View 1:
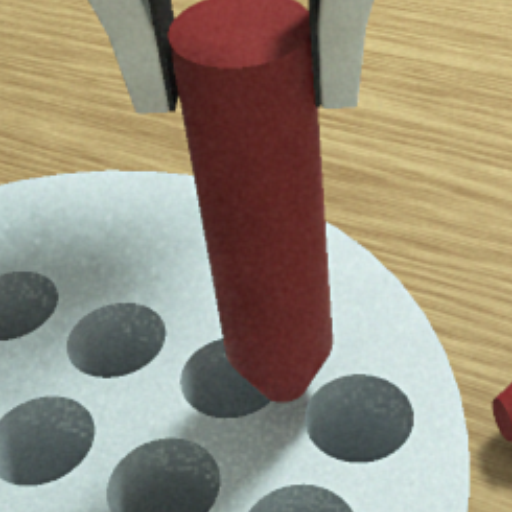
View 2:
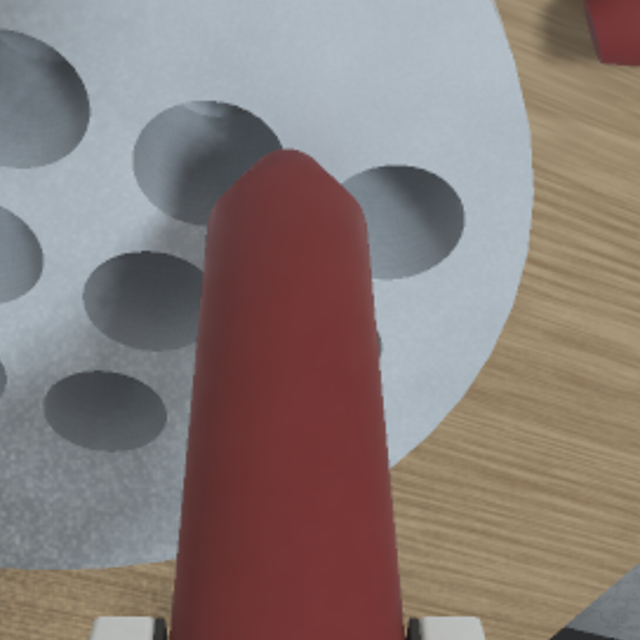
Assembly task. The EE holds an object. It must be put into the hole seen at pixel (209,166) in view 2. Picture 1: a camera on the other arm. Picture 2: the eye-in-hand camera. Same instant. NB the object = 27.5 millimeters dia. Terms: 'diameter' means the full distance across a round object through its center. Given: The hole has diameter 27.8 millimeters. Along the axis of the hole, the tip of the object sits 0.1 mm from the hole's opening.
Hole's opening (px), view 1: (231, 376)
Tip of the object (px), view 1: (283, 382)
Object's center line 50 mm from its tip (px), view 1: (267, 244)
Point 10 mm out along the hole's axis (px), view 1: (227, 351)
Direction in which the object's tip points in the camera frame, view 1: [0.07, 0.72, 0.69]
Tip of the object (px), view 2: (287, 178)
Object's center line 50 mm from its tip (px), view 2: (287, 378)
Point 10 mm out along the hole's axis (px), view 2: (206, 200)
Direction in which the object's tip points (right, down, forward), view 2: [0.00, -0.68, 0.73]
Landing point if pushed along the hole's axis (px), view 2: (287, 178)
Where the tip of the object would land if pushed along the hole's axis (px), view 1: (283, 383)

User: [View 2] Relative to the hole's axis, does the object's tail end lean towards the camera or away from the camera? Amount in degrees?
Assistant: 0°

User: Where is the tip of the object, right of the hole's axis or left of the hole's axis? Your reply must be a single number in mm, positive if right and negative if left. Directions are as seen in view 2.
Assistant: 14.2

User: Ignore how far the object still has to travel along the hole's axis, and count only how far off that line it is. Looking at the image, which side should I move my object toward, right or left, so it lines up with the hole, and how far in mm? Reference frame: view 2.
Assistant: Left, 14.2 mm

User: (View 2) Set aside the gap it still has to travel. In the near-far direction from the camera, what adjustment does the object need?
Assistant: Move it nearer the camera.

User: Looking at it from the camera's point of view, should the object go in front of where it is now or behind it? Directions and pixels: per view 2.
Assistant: front
